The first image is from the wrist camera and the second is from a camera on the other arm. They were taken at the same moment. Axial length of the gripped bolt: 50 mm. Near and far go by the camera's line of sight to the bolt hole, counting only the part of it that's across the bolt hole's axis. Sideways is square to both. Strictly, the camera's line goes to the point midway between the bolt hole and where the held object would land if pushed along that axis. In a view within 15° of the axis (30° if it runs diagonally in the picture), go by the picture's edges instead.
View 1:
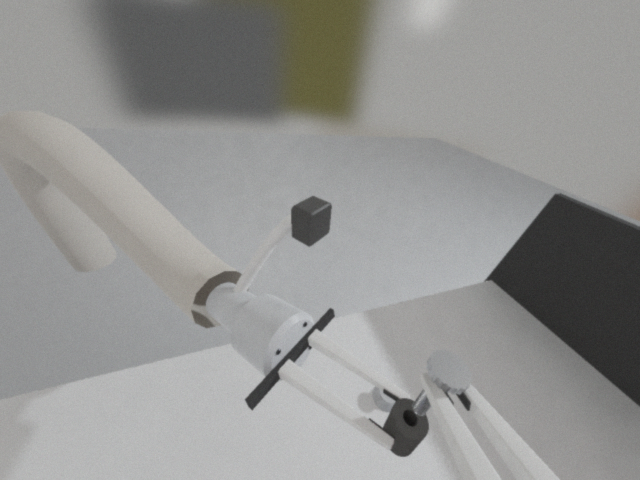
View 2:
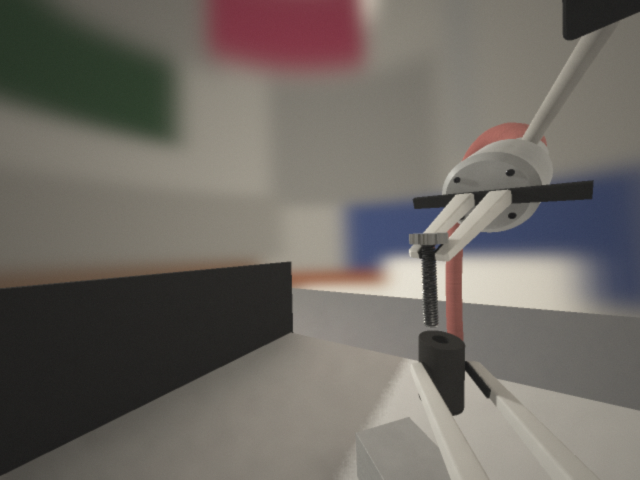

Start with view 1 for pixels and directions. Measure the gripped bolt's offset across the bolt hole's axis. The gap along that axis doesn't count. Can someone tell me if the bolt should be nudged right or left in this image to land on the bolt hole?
It should be nudged left.

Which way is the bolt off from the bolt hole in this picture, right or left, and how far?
Right, 4.4 mm

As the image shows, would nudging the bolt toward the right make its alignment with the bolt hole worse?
Yes

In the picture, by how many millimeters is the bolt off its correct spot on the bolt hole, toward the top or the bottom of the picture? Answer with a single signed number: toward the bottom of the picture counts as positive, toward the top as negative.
-2.5 mm

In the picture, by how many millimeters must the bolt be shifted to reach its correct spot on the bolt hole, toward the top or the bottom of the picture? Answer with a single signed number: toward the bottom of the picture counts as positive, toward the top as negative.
+2.5 mm

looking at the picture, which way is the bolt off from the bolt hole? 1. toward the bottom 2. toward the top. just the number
2

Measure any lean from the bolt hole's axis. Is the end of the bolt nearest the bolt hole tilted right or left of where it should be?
left
